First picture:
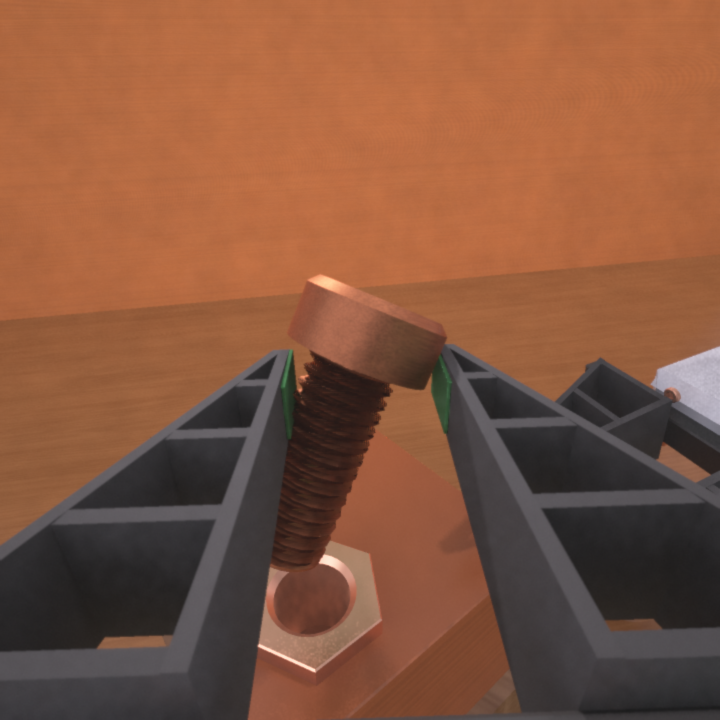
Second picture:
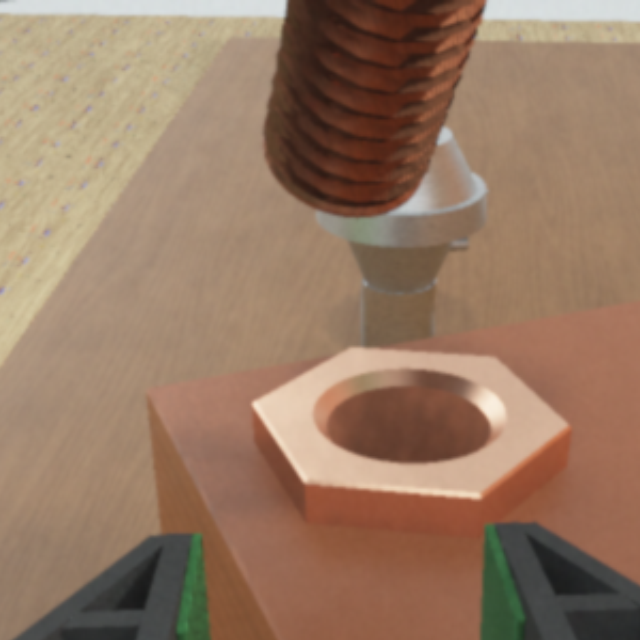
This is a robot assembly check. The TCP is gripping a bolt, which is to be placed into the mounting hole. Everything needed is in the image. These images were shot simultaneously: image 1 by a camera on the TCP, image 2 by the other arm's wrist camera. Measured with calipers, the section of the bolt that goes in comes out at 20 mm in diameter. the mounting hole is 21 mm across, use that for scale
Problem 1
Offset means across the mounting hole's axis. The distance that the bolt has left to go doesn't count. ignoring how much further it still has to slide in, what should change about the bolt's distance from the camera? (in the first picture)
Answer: make it farther

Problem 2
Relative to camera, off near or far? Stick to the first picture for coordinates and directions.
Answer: Near

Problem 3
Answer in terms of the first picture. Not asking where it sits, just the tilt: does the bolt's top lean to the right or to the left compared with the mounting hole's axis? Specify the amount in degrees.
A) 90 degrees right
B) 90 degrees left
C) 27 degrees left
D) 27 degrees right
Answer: D

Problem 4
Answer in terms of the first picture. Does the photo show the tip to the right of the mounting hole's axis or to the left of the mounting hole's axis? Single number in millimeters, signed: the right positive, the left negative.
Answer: -6

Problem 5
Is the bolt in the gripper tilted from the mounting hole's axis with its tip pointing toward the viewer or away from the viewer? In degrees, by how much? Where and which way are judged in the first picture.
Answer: 14 degrees toward

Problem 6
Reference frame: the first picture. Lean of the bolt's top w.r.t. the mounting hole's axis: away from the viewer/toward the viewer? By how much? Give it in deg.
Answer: 14 degrees away

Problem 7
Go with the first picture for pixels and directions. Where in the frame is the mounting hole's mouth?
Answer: (311, 591)

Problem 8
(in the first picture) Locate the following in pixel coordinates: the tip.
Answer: (280, 544)

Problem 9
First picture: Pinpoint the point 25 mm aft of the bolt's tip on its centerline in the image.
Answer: (321, 443)

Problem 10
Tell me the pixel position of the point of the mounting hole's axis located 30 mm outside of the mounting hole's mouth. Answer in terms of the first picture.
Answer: (302, 511)

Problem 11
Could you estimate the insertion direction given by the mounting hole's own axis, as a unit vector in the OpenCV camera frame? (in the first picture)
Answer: [0.03, 0.88, 0.47]

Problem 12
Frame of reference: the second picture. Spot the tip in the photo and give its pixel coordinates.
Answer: (343, 155)

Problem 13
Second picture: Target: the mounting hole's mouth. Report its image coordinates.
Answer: (409, 413)

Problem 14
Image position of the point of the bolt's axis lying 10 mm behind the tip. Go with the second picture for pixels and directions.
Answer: (361, 89)

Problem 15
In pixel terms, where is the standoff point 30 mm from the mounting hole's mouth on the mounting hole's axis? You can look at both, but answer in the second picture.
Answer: (418, 177)

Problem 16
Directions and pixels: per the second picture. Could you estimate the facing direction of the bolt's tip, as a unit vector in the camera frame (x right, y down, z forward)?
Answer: [-0.18, 0.41, 0.89]

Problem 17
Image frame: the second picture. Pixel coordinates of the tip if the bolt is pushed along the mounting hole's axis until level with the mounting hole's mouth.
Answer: (343, 388)

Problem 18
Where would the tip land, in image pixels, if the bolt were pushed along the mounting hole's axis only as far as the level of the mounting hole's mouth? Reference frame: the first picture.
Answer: (292, 627)
